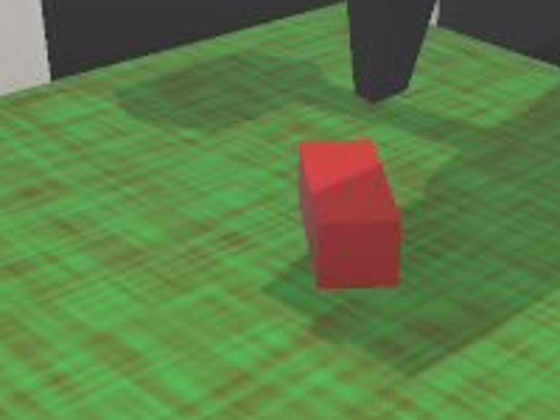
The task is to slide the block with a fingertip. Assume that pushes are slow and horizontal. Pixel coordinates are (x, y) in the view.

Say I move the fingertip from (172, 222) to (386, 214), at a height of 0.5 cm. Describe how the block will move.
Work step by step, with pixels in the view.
In the view, it goes mostly right.
The center of mass is at (346, 210). Projected to the push's height, it's at (345, 228).
The push's line passes above the center of mass.
Pushing right, above the center of mass, turns it clockwise.
Answer: It slides, and turns clockwise by about 55° (seen from above).
